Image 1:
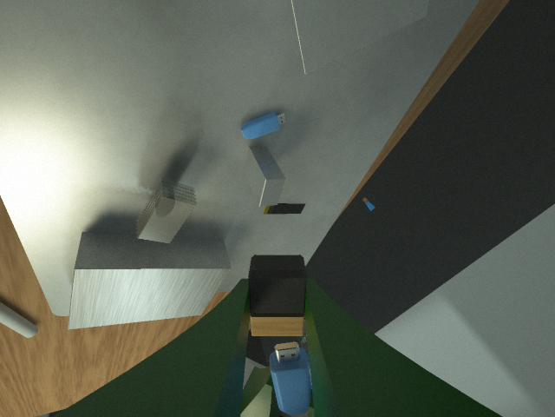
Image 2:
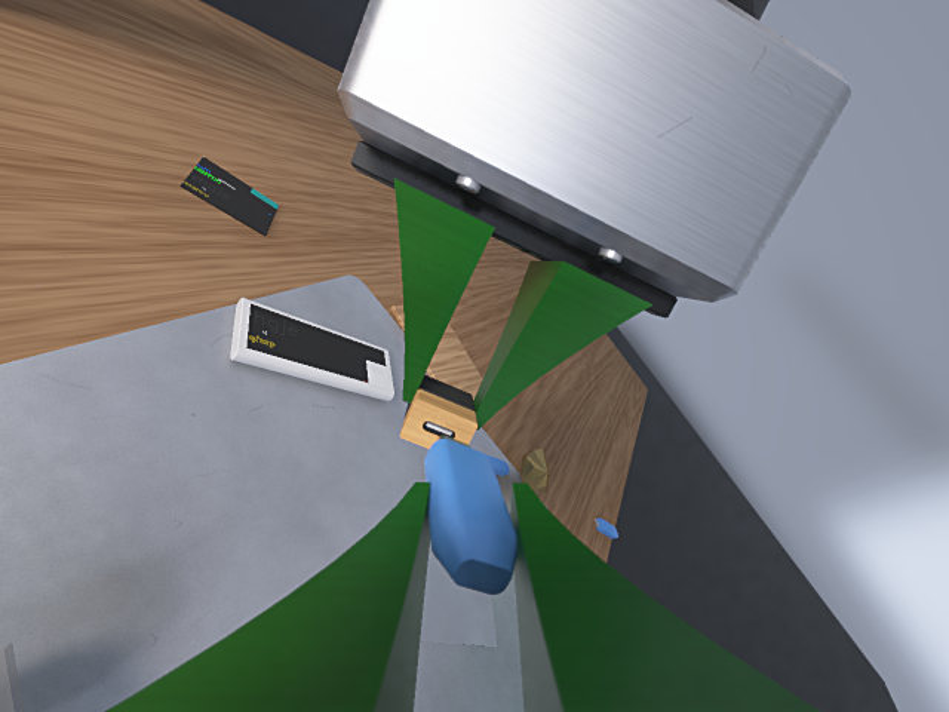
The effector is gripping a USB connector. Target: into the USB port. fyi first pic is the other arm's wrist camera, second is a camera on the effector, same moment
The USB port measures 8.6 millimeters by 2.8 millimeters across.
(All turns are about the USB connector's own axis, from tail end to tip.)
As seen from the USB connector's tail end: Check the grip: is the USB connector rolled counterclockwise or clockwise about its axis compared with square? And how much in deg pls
clockwise, 27 degrees
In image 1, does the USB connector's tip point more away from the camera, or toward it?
toward
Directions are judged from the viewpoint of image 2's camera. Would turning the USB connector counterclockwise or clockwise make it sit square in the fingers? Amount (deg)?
counterclockwise, 27 degrees
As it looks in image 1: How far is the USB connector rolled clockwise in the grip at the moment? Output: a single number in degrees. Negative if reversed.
-27
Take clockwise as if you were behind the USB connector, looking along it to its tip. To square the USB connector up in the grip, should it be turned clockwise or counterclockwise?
counterclockwise
